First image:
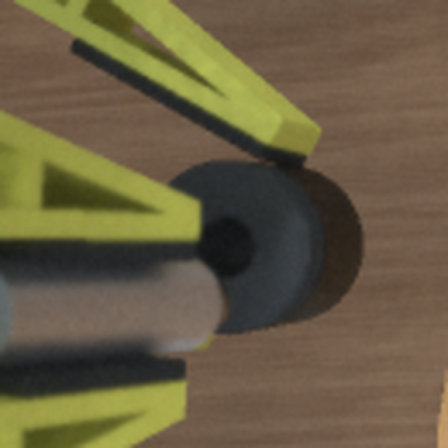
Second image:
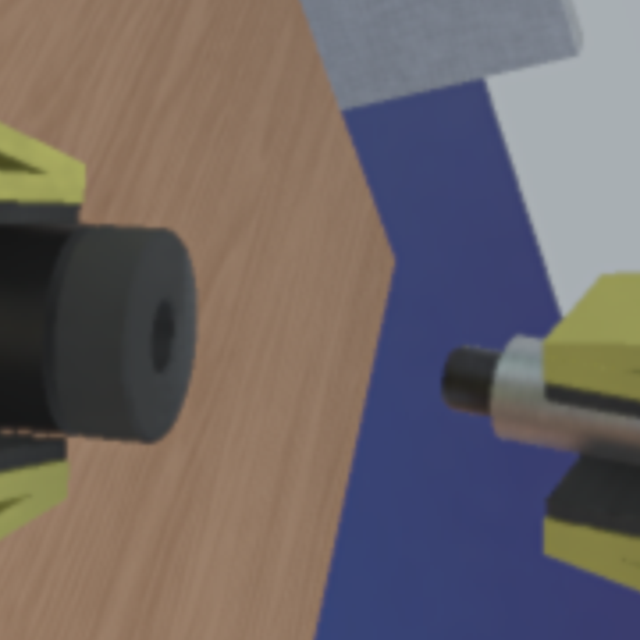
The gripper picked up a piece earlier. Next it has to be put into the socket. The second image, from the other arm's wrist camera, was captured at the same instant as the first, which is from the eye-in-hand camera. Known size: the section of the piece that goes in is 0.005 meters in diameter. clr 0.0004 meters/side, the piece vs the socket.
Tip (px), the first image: [206, 302]
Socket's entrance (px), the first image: [224, 247]
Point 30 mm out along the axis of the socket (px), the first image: [124, 252]
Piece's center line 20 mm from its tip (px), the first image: [84, 308]
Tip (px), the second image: [452, 376]
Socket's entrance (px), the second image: [165, 336]
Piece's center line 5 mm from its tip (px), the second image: [514, 387]
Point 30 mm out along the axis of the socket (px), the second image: [557, 368]
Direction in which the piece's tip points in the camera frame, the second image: [-0.86, -0.15, 0.49]
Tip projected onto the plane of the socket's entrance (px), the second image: [188, 354]
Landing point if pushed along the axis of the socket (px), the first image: [269, 293]
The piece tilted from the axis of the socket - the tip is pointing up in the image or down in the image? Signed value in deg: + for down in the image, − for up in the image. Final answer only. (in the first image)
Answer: 2.0
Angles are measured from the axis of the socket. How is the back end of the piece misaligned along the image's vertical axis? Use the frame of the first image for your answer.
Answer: Tilted up
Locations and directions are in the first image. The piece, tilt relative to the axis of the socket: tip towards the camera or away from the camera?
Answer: Towards
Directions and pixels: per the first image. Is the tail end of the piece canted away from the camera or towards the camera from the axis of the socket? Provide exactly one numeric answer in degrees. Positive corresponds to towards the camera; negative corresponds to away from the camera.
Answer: -11.3
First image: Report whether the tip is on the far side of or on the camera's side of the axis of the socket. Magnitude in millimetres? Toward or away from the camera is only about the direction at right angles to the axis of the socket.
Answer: 3.9 mm to the camera's side
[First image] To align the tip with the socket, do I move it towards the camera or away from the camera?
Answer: Away
